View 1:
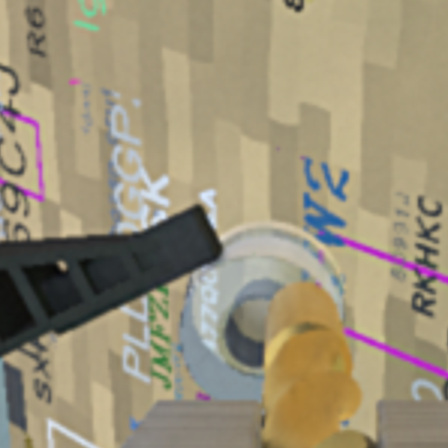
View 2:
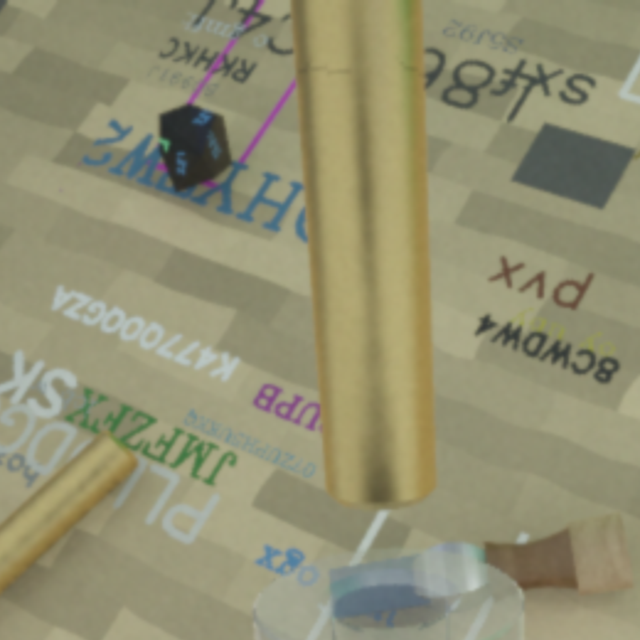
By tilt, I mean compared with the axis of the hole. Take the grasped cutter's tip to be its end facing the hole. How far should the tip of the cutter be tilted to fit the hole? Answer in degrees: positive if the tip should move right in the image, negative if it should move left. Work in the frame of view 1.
+2°

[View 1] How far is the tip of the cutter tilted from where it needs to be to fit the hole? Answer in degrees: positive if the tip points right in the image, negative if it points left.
-2°

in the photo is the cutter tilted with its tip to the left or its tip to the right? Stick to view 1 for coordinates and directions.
left

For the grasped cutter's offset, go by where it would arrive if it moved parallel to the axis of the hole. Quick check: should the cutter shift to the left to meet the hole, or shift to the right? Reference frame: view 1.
It should shift to the left.

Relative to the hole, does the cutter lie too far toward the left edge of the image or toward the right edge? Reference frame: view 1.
It lies too far toward the right edge.

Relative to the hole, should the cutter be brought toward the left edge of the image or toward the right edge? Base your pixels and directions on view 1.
It should be brought toward the left edge.

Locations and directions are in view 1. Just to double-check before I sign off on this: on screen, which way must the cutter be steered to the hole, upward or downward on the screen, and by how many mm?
Downward, 4.3 mm

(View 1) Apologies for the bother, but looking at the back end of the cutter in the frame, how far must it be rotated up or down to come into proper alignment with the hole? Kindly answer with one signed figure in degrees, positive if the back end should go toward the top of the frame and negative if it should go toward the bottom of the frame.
-2°
